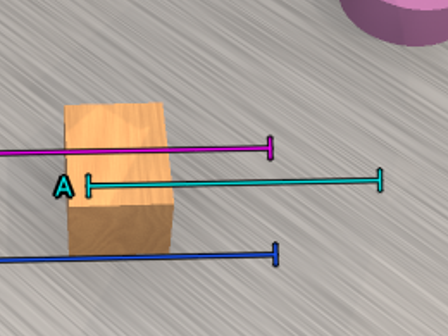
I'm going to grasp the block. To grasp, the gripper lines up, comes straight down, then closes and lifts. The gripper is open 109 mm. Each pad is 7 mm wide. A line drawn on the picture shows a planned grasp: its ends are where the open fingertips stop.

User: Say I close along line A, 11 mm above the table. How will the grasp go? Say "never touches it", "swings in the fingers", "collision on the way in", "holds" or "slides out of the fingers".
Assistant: collision on the way in
